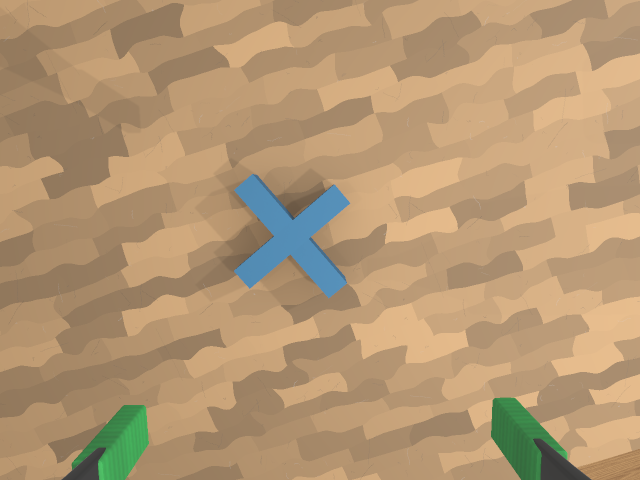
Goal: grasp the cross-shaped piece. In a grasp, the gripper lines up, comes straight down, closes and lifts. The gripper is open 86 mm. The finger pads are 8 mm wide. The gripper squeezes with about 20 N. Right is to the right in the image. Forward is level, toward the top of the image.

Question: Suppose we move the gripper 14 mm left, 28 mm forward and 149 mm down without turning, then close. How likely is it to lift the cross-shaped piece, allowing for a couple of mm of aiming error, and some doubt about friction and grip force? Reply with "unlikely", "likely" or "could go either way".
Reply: likely

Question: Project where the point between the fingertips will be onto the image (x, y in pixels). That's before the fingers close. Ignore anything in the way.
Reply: (295, 236)

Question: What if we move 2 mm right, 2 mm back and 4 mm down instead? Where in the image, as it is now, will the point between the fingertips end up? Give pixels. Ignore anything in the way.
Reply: (328, 419)

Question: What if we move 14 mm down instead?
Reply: (319, 391)

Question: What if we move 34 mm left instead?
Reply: (183, 421)

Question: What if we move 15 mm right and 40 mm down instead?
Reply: (363, 354)

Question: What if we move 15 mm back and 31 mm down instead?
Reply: (319, 408)

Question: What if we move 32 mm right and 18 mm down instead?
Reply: (426, 385)

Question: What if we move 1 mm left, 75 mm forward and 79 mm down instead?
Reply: (316, 146)

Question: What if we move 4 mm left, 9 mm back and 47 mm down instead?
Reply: (309, 369)
